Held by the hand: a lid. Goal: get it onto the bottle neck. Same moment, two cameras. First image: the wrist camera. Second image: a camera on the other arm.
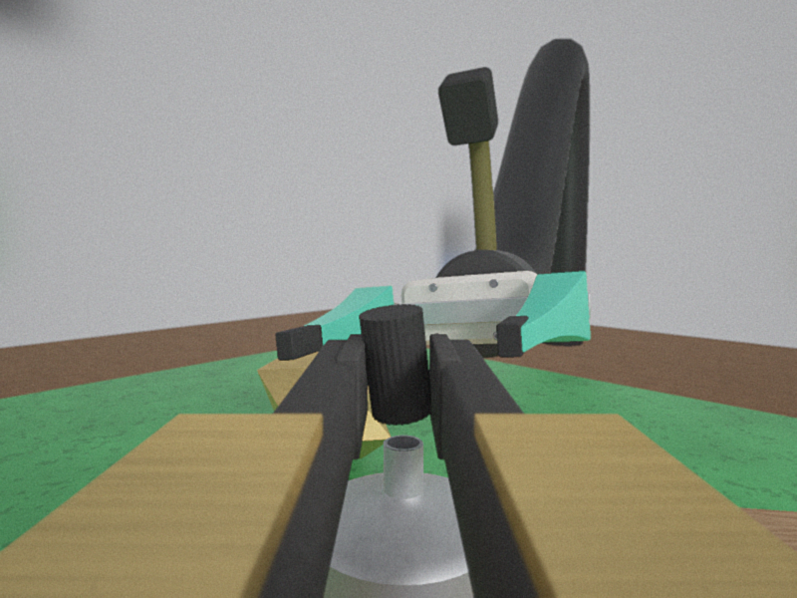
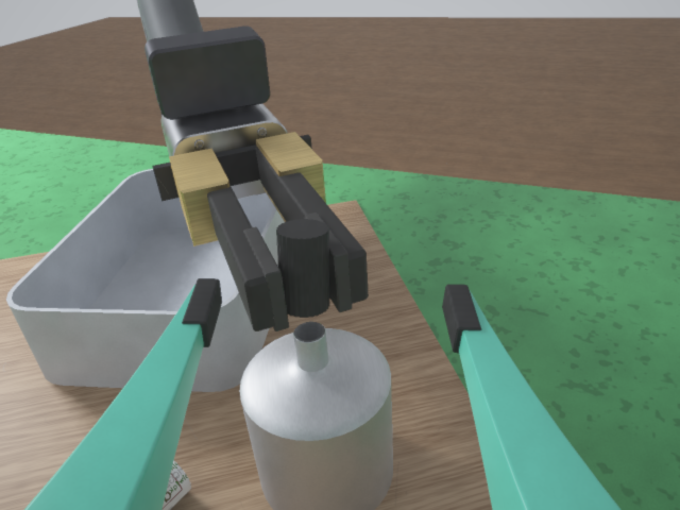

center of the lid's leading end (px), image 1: [402, 411]
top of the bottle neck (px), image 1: [403, 442]
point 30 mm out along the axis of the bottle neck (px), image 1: [403, 347]
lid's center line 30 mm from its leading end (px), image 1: [391, 316]
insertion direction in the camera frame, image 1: [0.00, 0.99, 0.11]
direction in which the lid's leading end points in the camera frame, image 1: [0.11, 0.97, 0.21]
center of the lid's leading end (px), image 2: [305, 304]
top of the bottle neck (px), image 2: [309, 331]
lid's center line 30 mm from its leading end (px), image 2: [302, 231]
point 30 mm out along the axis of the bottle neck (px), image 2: [301, 267]
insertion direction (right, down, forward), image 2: [0.07, 0.84, 0.54]
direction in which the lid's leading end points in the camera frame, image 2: [0.00, 0.91, 0.42]
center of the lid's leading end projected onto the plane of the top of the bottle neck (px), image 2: [308, 327]
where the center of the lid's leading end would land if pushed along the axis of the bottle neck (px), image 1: [402, 445]
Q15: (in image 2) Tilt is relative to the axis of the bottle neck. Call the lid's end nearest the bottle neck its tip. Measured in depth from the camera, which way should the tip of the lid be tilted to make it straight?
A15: Away from the camera
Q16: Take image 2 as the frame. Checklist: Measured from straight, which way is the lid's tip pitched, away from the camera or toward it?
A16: The tip is pitched 7° toward the camera.
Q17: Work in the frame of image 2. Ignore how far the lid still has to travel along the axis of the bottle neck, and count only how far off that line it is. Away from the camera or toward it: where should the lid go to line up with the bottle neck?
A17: Toward it
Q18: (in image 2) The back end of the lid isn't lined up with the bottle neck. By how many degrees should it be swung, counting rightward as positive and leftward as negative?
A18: -5°
